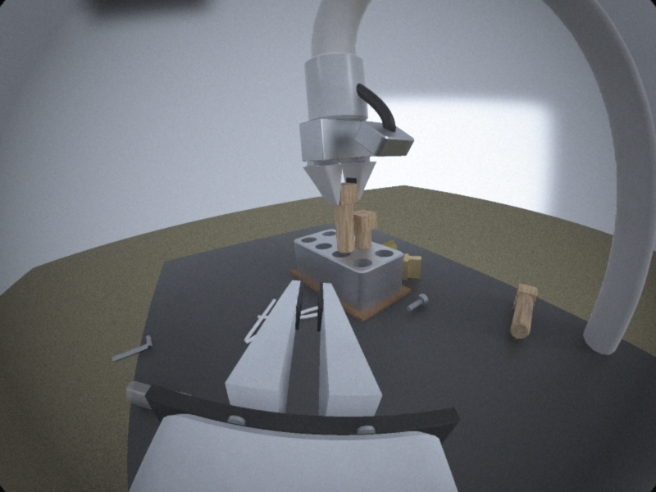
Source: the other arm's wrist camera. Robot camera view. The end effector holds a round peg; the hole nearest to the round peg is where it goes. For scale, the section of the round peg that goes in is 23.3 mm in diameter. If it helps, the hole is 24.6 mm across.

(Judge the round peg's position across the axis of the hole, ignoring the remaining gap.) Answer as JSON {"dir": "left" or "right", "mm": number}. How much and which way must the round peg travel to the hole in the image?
{"dir": "left", "mm": 6}
